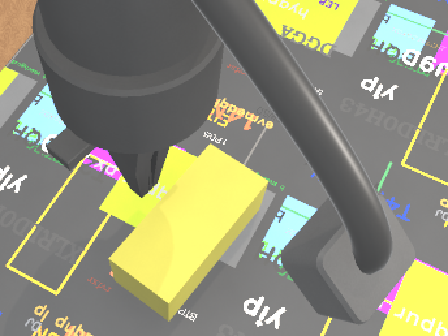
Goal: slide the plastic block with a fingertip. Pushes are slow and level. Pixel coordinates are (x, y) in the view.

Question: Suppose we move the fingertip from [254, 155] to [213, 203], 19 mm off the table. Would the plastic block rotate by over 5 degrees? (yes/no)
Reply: no
